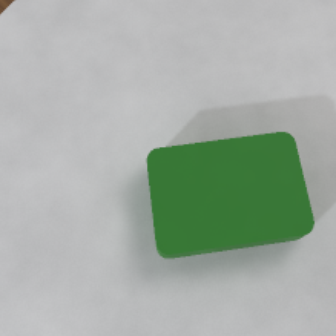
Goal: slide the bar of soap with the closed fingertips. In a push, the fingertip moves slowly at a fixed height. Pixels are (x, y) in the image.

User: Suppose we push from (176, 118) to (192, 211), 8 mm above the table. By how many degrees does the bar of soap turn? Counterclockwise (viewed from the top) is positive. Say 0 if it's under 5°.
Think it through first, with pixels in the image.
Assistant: In the image, it goes mostly down.
The center of mass is at (226, 194).
The push's line passes left of the center of mass.
Pushing down, left of the center of mass, turns it counterclockwise.
Answer: 36
